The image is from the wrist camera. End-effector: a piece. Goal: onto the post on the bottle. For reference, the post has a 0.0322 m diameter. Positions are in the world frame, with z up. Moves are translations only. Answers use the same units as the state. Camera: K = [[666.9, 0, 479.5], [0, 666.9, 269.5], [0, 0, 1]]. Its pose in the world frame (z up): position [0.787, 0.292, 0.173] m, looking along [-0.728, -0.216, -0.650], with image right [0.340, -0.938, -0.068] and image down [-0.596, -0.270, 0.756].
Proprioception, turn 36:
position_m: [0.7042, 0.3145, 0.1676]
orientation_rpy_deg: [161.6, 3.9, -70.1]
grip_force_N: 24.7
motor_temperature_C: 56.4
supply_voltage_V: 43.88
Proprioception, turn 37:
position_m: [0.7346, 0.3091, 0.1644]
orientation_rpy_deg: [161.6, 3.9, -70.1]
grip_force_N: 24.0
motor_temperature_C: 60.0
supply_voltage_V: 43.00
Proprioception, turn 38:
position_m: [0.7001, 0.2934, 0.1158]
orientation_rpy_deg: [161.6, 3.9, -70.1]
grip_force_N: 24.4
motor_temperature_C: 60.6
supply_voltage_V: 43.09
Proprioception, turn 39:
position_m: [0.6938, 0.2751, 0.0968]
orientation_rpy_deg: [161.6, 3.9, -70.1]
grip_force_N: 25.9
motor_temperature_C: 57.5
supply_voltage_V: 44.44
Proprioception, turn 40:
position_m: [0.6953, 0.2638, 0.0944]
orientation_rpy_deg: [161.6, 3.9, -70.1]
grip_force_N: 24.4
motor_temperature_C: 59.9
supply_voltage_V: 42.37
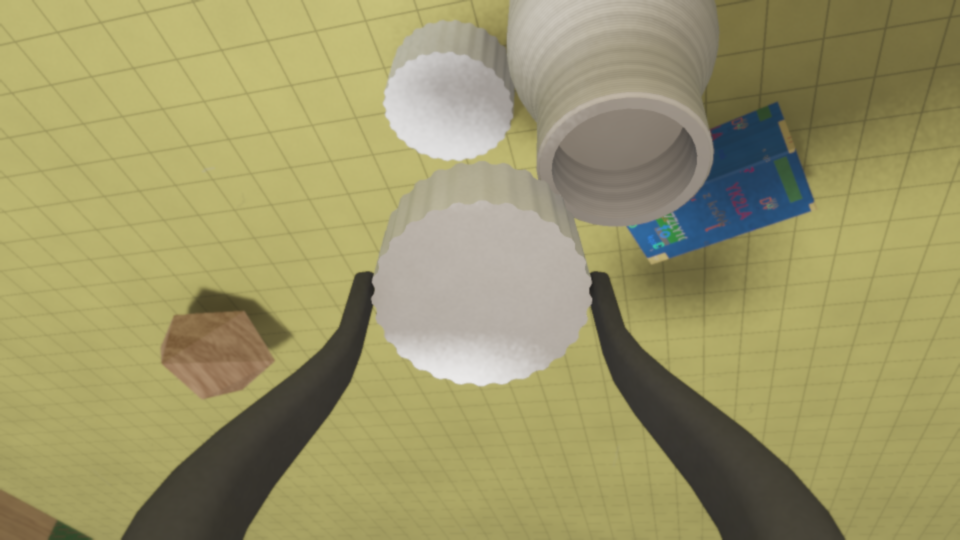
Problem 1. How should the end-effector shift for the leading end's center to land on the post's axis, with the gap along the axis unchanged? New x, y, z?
[0.7212, 0.2457, 0.0944]
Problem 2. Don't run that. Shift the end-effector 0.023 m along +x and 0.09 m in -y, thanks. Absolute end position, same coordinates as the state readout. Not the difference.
[0.7183, 0.1738, 0.0944]
